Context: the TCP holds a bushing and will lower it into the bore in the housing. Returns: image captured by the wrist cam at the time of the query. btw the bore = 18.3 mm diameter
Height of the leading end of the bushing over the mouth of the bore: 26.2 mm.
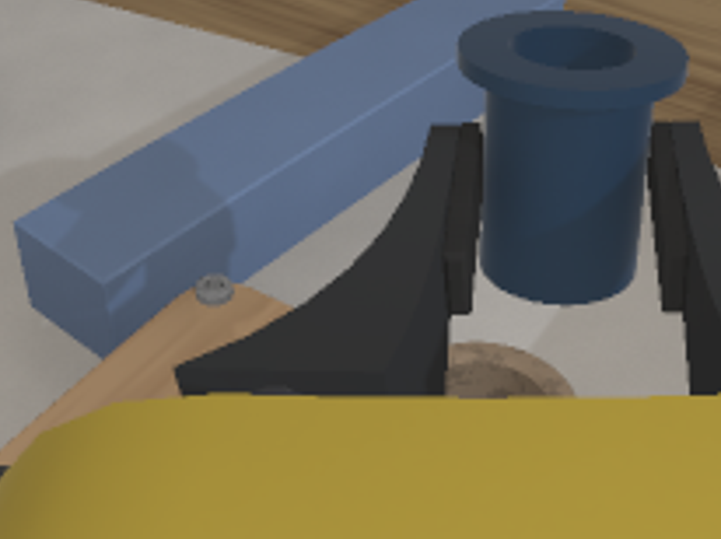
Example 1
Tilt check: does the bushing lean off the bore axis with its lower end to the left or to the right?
right

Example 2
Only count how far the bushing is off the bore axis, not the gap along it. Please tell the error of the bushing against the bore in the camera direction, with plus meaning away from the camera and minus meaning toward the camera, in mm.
-1 mm

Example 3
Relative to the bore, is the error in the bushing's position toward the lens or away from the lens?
Toward the lens

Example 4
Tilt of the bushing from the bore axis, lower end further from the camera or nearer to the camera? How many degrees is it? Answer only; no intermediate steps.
nearer, 8°

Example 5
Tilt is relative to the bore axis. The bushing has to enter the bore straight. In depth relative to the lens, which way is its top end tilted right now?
Away from the lens
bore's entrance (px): [483, 405]
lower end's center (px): [557, 262]
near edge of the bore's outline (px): [476, 457]
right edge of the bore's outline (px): [553, 413]
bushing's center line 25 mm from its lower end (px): [572, 58]
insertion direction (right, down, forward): [-0.11, 0.84, 0.54]
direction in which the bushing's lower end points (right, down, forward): [-0.06, 0.91, 0.42]
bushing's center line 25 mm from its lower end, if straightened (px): [584, 72]
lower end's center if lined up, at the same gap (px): [498, 247]
